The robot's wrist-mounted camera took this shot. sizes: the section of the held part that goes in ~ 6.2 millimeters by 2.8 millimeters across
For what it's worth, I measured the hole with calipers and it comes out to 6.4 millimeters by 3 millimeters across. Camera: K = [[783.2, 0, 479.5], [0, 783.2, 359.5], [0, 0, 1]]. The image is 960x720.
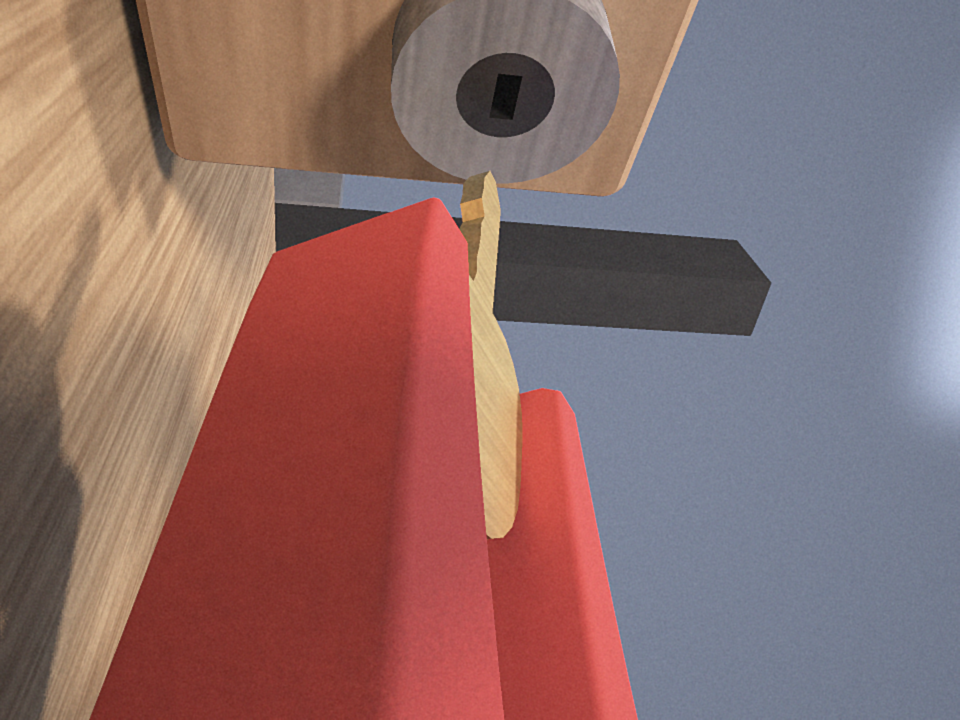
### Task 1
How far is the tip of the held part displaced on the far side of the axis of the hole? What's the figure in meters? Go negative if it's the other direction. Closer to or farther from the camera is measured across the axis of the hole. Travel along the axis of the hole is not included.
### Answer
0.007
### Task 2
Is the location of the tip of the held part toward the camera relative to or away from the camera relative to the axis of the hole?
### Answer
away
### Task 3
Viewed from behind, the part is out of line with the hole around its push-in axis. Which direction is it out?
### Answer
Counterclockwise
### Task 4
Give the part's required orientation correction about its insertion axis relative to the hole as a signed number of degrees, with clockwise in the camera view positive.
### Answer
31°
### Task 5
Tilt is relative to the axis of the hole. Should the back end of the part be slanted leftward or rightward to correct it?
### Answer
It should be slanted rightward.
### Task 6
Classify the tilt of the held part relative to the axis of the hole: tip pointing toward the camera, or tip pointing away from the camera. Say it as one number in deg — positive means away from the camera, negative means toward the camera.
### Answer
4
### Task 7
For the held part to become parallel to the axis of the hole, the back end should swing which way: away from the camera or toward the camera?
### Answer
away
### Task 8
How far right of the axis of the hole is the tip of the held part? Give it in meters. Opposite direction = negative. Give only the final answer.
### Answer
-0.004
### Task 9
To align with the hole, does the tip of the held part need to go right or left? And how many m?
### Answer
right, 0.004 m
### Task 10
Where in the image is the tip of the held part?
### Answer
(482, 179)
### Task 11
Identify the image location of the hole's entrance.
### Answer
(505, 97)
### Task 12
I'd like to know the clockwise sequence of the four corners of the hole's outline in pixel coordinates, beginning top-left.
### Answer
(497, 73), (522, 75), (512, 119), (489, 117)
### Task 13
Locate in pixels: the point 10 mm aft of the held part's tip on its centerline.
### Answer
(476, 233)
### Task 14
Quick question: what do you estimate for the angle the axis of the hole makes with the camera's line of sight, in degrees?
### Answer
37°
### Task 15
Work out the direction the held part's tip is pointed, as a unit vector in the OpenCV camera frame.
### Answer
[0.07, -0.78, 0.62]
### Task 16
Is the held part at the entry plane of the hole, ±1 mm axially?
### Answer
no
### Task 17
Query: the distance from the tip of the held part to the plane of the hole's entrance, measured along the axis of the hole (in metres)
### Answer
0.007 m
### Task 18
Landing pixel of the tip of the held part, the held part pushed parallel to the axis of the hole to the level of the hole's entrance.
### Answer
(480, 144)
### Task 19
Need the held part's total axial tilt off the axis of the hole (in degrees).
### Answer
7°
